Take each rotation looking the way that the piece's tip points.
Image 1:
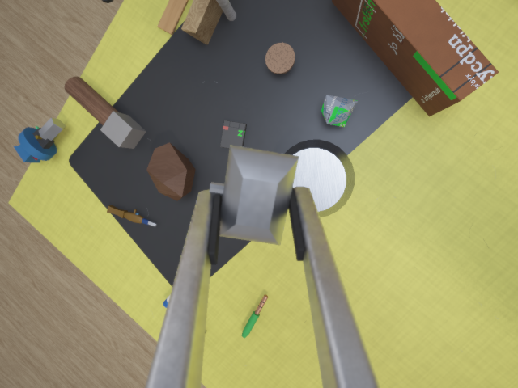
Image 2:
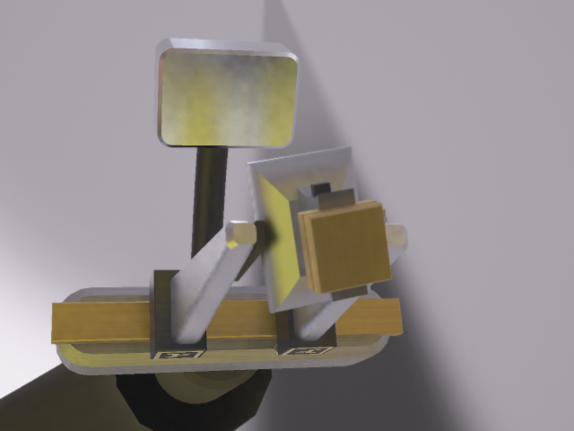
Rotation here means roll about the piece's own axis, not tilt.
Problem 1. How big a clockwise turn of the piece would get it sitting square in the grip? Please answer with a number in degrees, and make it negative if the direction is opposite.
-11.4

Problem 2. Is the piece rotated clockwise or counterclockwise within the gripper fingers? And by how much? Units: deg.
clockwise, 11.4°
